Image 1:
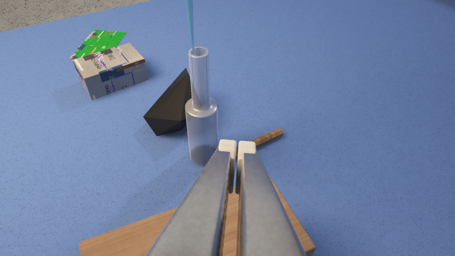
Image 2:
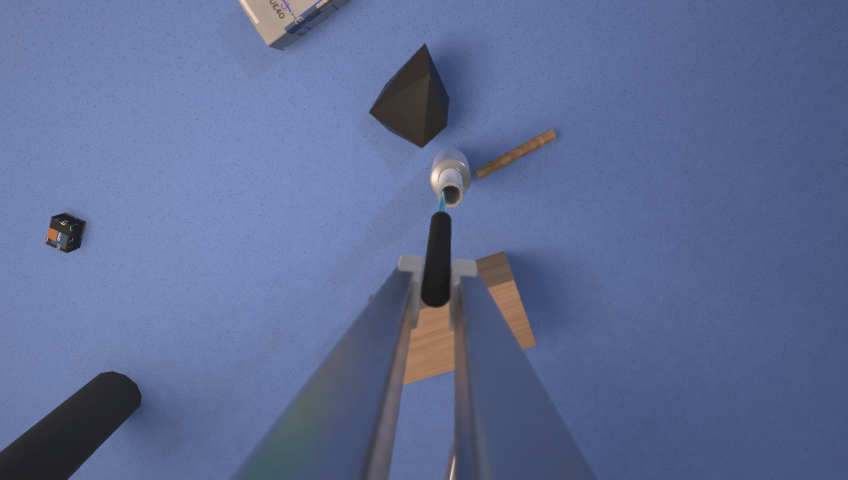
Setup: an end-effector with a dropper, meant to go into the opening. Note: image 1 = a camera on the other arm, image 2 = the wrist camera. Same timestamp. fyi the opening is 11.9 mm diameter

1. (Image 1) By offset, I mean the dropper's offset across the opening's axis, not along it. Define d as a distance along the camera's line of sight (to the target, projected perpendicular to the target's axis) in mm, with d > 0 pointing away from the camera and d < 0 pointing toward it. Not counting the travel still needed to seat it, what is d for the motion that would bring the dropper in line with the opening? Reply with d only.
-2.4
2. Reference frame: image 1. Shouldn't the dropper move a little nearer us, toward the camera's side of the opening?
Yes
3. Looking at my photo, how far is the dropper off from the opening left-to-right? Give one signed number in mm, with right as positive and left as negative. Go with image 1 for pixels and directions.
-4.2 mm
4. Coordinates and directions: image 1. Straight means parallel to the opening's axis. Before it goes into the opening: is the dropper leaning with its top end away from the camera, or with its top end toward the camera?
toward
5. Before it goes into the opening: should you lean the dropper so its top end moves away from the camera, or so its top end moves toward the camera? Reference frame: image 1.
away
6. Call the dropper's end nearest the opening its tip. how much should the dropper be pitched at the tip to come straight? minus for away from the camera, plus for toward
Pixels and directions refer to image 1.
+4°
